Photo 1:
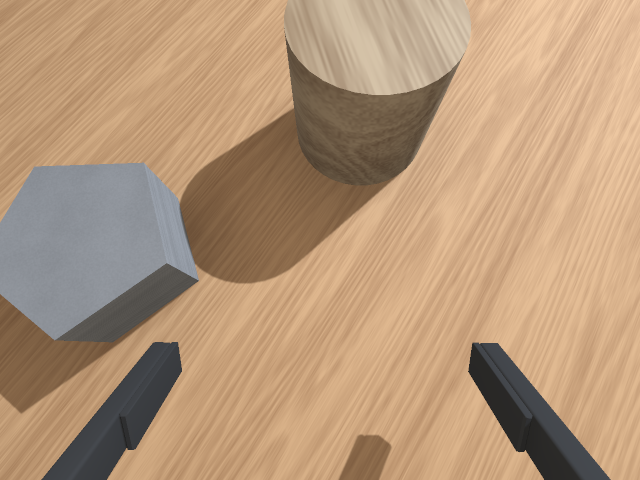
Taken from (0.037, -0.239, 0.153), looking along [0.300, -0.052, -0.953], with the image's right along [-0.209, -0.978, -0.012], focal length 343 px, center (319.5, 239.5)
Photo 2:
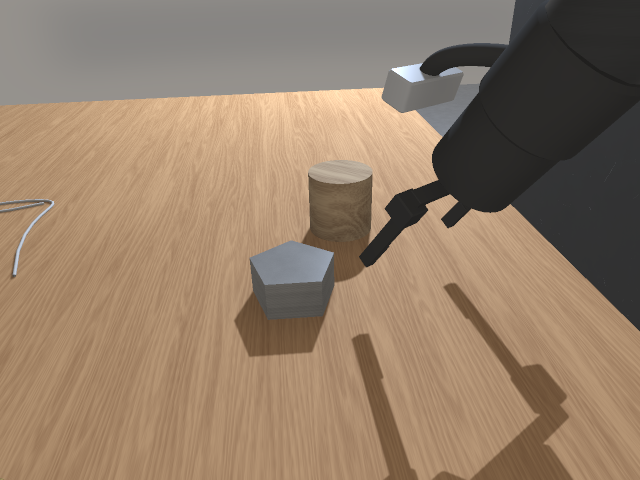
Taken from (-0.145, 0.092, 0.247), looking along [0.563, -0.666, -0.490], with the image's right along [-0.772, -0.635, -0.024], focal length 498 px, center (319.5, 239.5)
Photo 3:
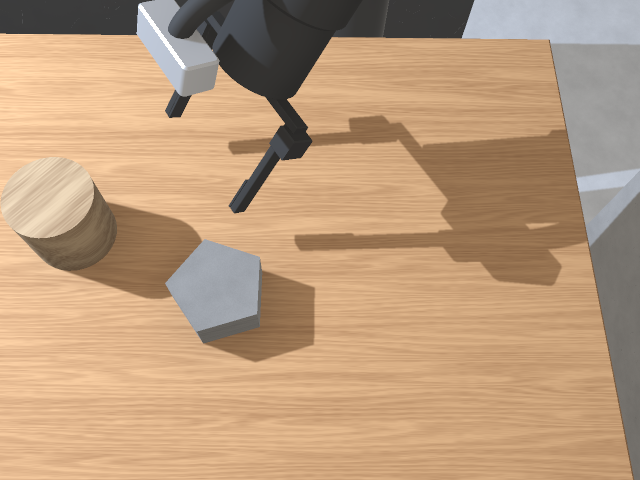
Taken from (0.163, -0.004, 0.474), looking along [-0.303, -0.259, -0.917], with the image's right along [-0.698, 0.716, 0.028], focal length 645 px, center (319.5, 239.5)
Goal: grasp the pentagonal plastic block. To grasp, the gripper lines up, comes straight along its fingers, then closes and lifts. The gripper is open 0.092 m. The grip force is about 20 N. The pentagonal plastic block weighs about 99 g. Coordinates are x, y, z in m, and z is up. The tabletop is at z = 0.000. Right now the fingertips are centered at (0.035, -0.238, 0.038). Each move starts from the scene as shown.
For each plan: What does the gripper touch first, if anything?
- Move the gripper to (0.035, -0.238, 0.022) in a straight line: Nothing
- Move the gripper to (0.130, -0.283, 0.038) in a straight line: Nothing
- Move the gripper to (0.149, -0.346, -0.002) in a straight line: The wooden cylinder
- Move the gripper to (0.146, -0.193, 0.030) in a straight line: The pentagonal plastic block
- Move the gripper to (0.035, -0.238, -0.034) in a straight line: The table
